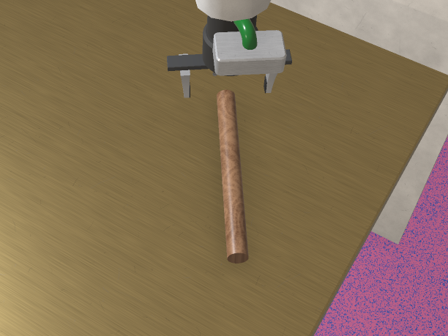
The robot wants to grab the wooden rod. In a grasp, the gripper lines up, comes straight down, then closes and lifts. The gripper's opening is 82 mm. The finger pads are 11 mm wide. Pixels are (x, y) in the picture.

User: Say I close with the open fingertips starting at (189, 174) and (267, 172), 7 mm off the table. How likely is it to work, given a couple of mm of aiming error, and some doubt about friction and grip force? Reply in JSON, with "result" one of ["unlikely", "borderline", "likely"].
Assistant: {"result": "likely"}
